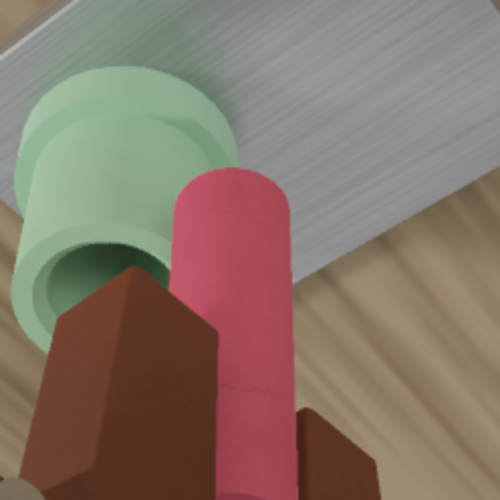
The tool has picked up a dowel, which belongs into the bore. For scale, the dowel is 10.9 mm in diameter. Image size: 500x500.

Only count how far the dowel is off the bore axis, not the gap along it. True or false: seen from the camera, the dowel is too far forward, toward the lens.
True
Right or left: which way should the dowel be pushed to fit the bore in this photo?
It should be pushed to the left.
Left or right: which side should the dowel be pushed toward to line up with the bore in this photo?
left
